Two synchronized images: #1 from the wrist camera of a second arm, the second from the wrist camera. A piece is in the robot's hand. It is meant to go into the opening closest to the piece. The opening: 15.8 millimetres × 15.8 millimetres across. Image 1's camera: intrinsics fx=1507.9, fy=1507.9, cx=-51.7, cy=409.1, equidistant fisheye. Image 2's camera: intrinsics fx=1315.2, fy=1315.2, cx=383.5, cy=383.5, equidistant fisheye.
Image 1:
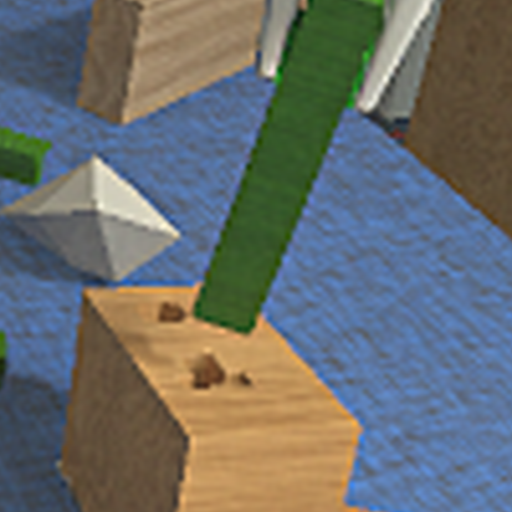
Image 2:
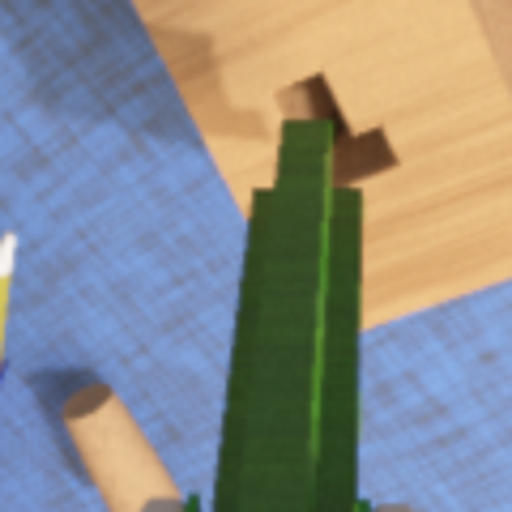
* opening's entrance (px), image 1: [206, 369]
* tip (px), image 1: [223, 308]
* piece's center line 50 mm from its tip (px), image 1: [294, 128]
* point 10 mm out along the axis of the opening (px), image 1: [213, 330]
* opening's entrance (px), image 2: [320, 134]
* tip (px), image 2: [307, 166]
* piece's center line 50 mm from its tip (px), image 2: [284, 459]
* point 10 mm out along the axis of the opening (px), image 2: [304, 158]
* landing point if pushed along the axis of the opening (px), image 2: [331, 129]
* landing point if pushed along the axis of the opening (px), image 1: [213, 368]
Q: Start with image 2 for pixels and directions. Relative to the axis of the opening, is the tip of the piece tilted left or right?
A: left
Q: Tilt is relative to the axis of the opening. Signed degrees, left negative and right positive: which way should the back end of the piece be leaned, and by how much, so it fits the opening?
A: -9°
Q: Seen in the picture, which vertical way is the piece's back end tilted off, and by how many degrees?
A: Down, 14°
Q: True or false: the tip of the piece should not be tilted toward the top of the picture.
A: True
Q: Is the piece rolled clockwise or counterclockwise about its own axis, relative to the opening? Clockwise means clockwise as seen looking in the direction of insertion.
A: clockwise
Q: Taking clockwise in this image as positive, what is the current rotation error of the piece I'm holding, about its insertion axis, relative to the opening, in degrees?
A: +26°
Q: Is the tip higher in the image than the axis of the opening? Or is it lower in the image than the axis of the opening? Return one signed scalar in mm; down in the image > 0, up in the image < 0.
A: -0.8
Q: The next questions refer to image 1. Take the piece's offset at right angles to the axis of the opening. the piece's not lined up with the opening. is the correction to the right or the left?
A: to the left
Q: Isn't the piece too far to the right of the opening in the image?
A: Yes
